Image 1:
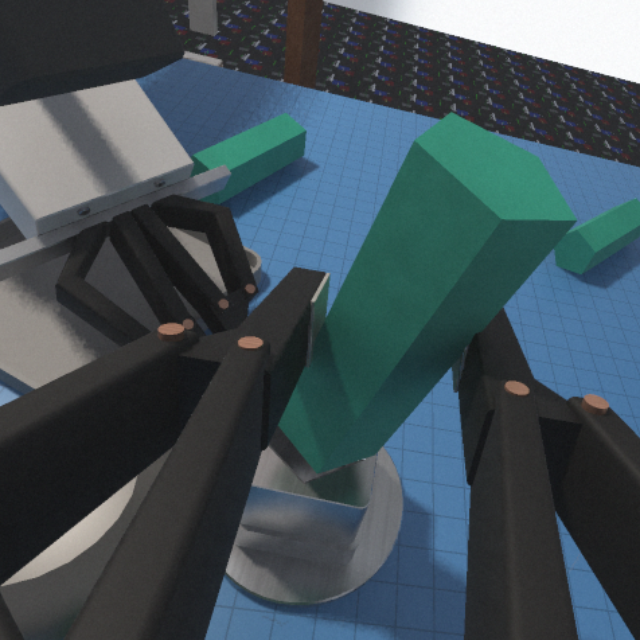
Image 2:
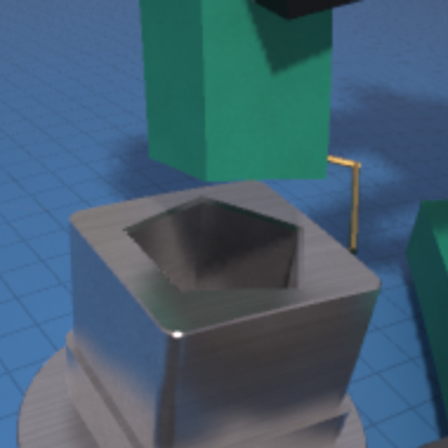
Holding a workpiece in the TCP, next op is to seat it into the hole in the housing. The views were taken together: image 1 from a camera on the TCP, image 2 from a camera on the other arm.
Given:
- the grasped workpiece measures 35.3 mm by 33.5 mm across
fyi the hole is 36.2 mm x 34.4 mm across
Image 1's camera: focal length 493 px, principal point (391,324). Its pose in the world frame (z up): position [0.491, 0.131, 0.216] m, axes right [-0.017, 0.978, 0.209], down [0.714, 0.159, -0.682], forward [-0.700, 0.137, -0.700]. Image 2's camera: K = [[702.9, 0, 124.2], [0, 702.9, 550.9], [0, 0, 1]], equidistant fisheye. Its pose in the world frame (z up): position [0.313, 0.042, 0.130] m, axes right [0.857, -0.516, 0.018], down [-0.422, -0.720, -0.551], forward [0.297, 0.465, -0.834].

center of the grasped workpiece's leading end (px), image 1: (329,424)
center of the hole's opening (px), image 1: (317,433)
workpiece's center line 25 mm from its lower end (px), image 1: (355,384)
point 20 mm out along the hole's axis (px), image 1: (323,402)
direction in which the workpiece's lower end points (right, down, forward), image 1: [-0.40, 0.62, 0.68]
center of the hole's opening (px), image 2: (222,242)
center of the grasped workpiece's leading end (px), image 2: (244,159)
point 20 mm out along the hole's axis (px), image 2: (233,152)
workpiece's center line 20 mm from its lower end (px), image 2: (244,59)
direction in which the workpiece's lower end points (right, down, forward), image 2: [0.07, 0.70, 0.72]
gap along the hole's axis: 16.2 mm
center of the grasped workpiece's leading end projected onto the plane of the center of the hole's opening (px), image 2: (235,229)
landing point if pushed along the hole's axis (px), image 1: (324,448)
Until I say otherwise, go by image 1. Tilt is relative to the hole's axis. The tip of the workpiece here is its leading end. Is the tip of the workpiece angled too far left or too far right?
Too far left
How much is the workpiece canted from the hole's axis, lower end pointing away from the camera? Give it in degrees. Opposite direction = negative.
1
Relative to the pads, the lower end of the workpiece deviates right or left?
left
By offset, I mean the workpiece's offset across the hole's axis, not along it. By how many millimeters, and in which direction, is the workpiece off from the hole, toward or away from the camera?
5.5 mm toward the camera
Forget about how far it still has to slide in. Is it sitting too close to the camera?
Yes
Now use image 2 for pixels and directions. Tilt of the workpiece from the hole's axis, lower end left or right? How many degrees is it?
7 degrees right
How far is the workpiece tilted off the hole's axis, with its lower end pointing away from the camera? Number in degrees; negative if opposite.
-10
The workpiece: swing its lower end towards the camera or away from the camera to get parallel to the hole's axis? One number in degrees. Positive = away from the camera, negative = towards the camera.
10
